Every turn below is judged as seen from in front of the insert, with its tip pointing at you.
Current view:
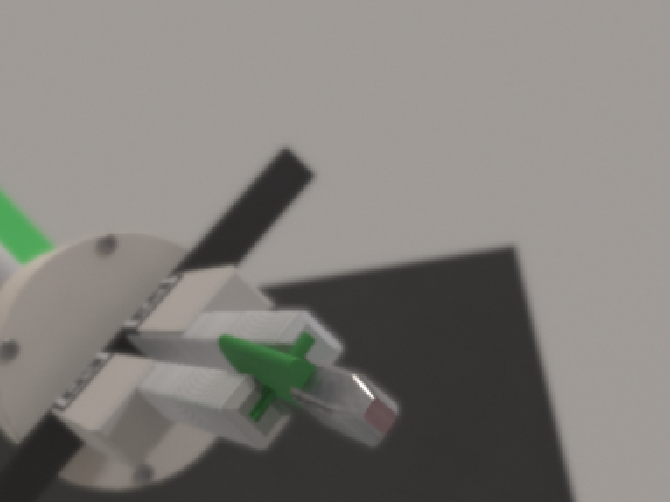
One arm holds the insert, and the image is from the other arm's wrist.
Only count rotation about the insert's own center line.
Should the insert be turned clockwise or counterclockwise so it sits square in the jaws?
clockwise
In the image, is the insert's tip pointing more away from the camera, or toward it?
toward
